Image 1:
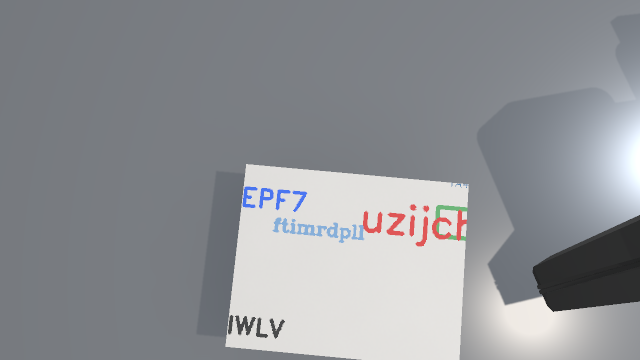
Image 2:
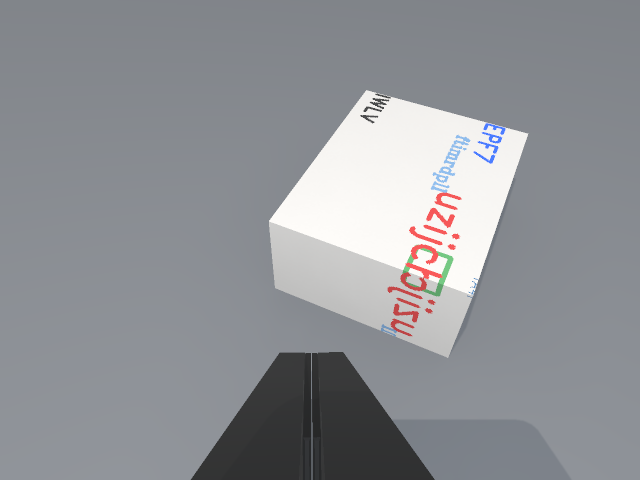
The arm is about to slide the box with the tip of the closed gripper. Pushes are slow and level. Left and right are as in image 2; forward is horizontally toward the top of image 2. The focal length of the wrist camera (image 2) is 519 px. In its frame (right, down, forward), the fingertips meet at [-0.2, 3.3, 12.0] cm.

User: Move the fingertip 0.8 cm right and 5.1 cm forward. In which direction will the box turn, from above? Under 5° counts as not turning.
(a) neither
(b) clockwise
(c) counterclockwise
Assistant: b
